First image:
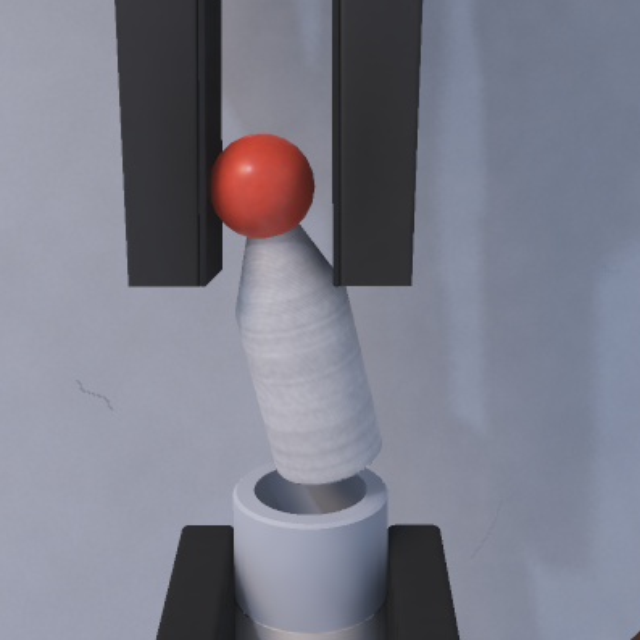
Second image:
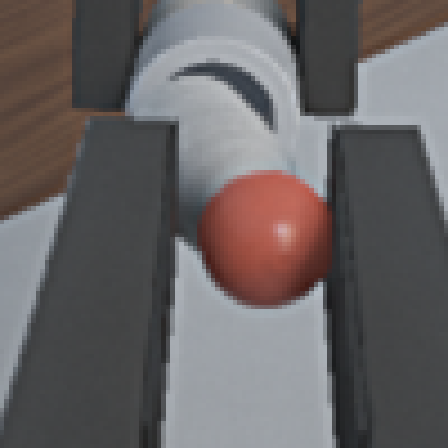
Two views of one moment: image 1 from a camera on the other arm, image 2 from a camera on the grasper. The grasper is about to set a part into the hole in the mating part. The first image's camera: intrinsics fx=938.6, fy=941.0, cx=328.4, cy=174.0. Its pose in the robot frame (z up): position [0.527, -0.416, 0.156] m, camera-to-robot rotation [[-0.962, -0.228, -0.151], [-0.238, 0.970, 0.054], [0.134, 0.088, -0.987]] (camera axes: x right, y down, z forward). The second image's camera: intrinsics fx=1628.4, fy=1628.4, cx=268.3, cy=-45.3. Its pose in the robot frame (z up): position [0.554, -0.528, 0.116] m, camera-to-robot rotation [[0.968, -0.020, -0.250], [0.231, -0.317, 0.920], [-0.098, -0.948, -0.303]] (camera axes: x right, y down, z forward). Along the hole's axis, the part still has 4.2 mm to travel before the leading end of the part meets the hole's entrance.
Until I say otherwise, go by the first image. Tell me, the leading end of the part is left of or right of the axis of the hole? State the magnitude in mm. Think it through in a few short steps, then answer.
Leading end at (329, 455), hole at (310, 488)
Gap along the axis ≈ 4.2 mm
Pushed straight in, it lands at (329, 487)
Its miss has a component of 19.1 px right
Scale that way ≈ 8.15 px/mm
Offset = 19.1 / 8.15 = 2.3 mm
Final answer: Right, 2.3 mm

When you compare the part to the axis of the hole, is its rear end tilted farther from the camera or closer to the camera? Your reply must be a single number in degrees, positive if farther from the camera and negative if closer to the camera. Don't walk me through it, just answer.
-7
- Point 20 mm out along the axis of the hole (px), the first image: (310, 328)
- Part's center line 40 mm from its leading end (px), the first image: (250, 142)
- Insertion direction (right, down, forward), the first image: [0.00, 0.99, 0.12]
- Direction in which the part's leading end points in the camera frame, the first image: [0.22, 0.95, 0.24]
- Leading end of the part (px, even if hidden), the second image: (190, 135)
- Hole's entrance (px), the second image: (213, 120)
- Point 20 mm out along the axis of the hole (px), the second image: (208, 197)
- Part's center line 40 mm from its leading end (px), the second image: (280, 259)
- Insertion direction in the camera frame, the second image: [-0.01, -0.27, 0.96]
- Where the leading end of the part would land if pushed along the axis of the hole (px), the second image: (191, 120)
